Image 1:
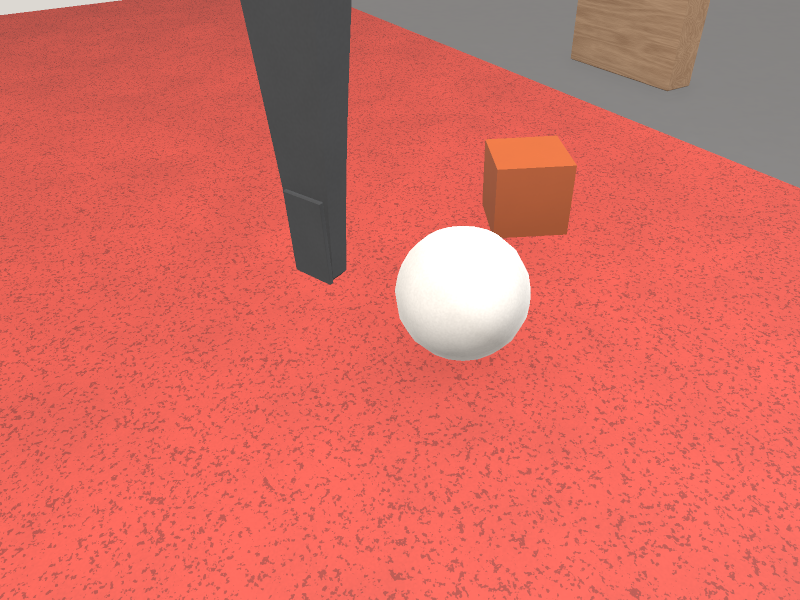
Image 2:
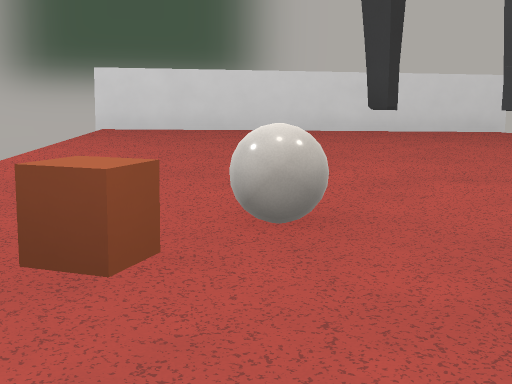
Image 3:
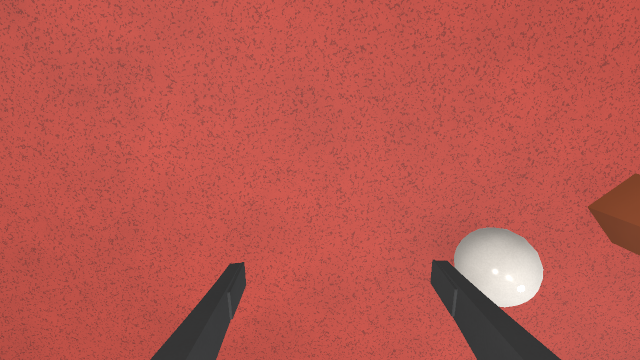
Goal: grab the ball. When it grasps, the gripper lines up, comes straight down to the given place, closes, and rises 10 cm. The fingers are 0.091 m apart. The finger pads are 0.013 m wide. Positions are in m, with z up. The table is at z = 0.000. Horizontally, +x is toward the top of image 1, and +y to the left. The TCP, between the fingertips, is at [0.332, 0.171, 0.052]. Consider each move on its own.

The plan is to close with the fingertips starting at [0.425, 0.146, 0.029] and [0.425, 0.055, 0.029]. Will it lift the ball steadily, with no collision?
No.

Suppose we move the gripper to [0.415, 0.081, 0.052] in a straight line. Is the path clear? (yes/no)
yes

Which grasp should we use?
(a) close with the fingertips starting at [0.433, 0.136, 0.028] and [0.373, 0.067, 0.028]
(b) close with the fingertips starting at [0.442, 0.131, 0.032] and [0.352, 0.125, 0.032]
(a)

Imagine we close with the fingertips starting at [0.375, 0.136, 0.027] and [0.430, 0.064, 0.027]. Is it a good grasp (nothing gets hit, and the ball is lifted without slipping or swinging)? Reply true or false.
true

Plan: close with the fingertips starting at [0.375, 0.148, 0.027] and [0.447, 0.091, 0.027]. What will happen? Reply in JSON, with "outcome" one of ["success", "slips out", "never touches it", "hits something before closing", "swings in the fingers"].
{"outcome": "slips out"}

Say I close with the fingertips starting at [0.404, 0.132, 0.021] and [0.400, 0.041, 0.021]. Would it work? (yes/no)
yes

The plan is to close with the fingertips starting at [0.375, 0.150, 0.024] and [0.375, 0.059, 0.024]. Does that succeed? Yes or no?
No

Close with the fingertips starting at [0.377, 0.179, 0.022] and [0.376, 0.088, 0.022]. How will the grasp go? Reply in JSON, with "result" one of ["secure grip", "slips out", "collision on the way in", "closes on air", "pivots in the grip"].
{"result": "collision on the way in"}

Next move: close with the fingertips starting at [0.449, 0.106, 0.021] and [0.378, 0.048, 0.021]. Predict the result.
A finger catches its edge, and pushes it aside.

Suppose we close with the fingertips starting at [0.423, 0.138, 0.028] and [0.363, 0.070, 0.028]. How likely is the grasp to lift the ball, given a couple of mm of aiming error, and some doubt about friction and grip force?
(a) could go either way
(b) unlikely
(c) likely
c

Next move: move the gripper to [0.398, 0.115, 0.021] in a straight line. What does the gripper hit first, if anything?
The ball
